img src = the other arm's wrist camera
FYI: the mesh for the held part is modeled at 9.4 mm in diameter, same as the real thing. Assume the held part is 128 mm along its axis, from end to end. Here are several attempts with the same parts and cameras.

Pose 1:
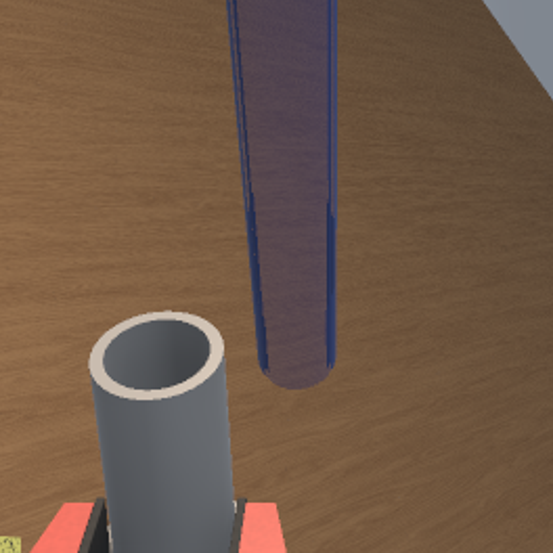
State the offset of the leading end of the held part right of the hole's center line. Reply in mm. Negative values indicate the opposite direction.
16.7
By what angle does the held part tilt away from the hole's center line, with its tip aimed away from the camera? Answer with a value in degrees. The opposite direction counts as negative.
19
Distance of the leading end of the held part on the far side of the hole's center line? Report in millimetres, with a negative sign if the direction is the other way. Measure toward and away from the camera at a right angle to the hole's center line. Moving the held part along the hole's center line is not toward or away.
-4.8
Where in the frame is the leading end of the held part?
(297, 353)

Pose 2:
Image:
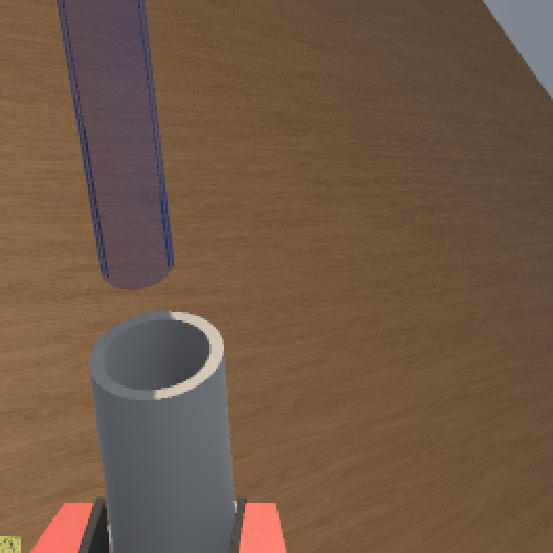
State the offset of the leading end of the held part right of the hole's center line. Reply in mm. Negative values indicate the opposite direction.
-1.3
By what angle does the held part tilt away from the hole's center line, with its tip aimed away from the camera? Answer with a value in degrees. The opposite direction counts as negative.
7
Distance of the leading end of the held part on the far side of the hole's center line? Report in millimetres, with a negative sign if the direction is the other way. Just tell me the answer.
11.1
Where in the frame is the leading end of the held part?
(137, 264)

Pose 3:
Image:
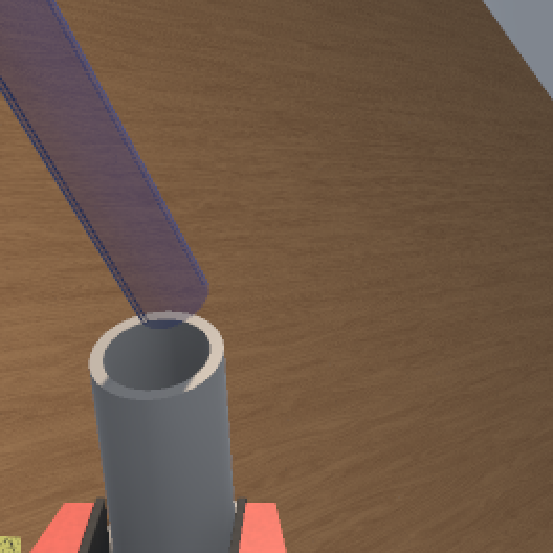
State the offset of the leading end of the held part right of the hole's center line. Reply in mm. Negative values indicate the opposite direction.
2.6
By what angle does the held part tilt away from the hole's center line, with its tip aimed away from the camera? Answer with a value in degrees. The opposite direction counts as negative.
5
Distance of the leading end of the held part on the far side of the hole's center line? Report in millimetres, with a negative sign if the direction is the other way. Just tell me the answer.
4.1
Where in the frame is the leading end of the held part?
(173, 299)

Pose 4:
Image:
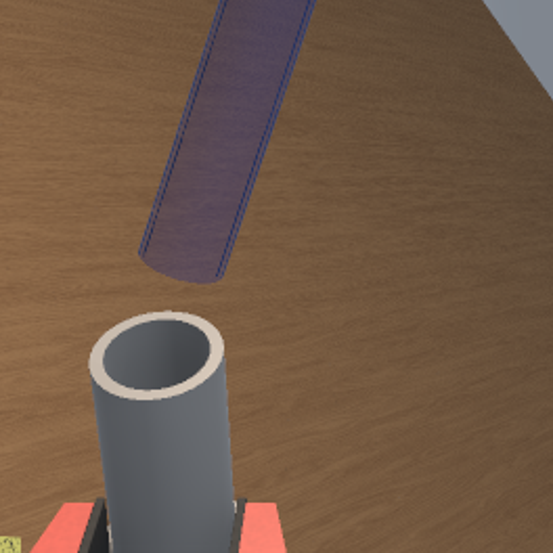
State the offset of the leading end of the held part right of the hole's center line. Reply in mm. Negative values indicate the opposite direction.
3.6
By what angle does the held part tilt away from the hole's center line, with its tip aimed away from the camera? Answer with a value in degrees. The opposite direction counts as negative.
-11
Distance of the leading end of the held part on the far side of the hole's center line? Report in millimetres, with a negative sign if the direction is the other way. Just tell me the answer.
-10.6
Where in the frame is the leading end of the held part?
(181, 262)

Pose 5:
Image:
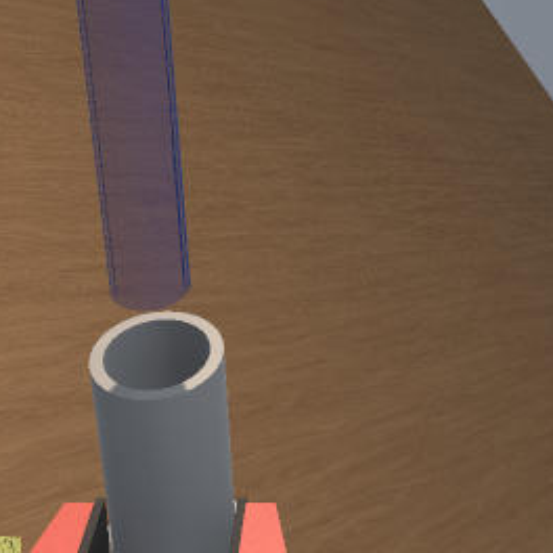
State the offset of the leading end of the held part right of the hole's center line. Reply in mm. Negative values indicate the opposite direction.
0.0
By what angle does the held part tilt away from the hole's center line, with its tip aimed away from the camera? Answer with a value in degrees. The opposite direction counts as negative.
0
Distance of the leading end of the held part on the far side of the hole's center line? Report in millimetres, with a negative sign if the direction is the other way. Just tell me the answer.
0.0
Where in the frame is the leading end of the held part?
(150, 286)

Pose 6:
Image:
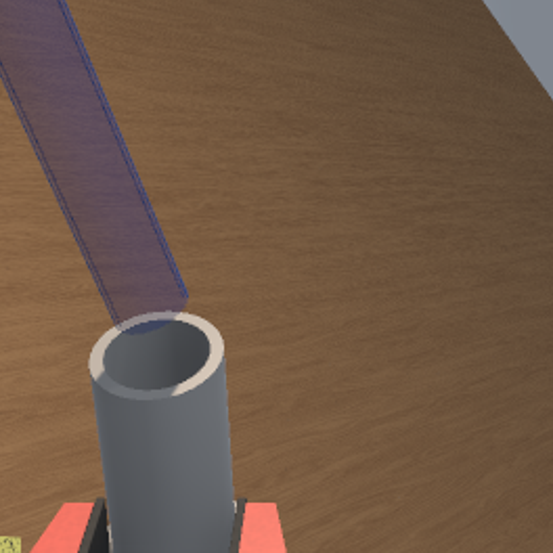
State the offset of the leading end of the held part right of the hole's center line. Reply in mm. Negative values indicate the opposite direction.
-0.2
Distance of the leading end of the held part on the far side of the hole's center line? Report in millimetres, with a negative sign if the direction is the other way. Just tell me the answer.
1.9
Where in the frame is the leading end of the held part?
(151, 307)

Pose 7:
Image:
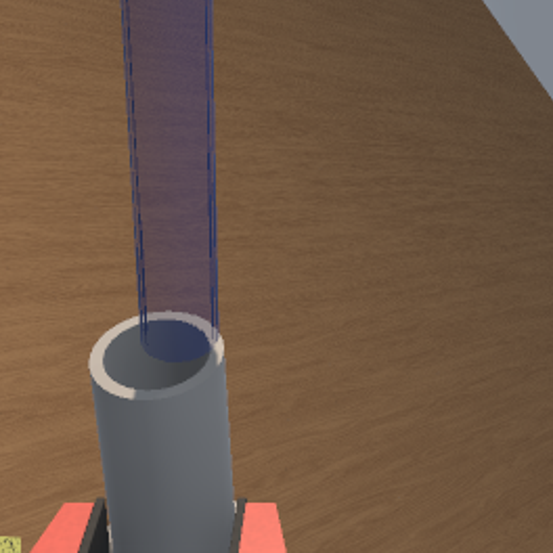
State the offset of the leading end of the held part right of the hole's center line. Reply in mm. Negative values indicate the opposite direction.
2.9
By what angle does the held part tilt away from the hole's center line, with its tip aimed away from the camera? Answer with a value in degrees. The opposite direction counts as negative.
1
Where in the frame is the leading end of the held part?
(179, 335)

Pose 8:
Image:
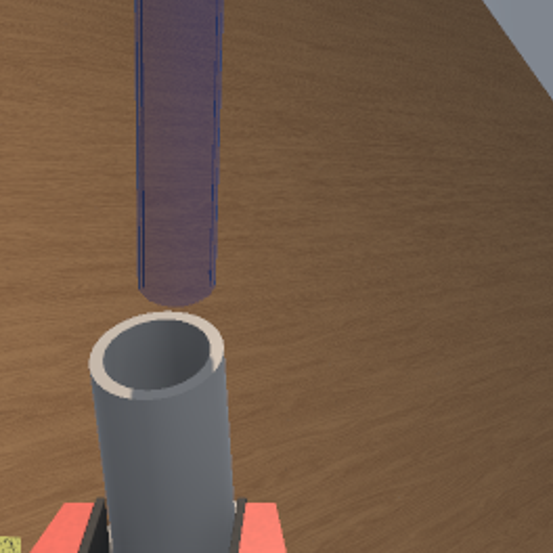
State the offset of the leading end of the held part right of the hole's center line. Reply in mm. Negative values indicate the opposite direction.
3.1
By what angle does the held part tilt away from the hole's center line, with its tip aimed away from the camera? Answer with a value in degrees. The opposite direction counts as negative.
3
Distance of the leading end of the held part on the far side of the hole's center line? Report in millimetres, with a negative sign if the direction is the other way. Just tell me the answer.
2.8
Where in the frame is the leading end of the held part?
(177, 281)
